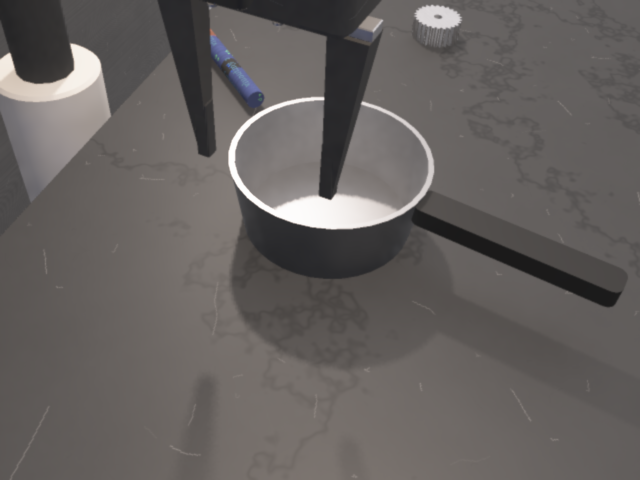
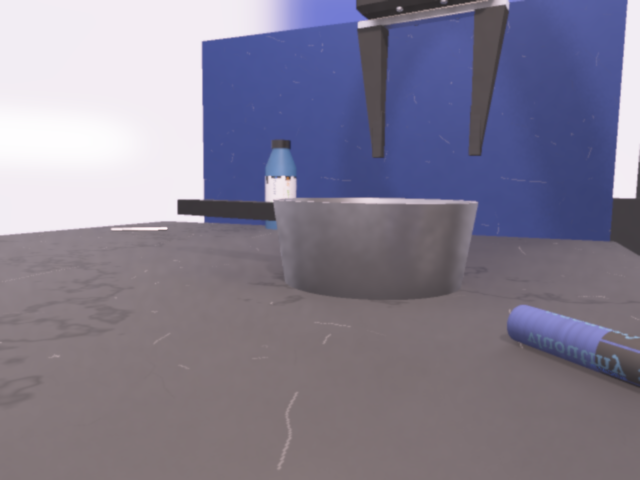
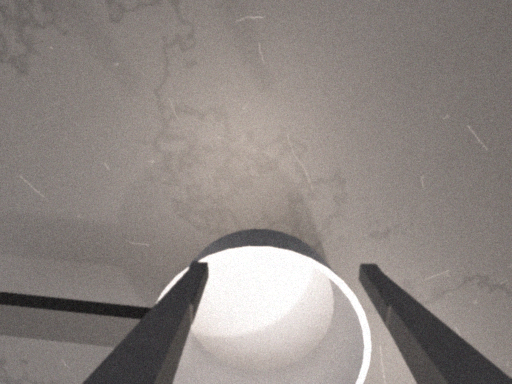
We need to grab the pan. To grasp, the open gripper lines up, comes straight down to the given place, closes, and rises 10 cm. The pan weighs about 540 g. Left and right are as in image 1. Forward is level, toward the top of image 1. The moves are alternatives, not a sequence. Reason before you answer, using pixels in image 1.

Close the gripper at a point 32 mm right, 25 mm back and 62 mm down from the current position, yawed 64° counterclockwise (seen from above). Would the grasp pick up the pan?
Open fingertips: (269, 304) and (357, 252)
Their height above the table: 28 mm
Way in: a finger hits the pan at (368, 223).
Answer: No

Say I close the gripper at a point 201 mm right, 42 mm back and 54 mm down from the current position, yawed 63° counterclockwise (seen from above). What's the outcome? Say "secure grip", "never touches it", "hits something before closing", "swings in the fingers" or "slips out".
Open fingertips: (556, 325) and (628, 272)
Their height above the table: 37 mm
Way in: clear.
The fingers overlap it by 16 mm from their tips.
Width at the pads: 25 mm
Once gripped, the pads press on it about 10° from head-on.
Weight: about 540 g
Center of mass: (340, 199), 182 mm horizontally from the middle of where it's gripped
That's more twist than the pads can resist.
Answer: swings in the fingers
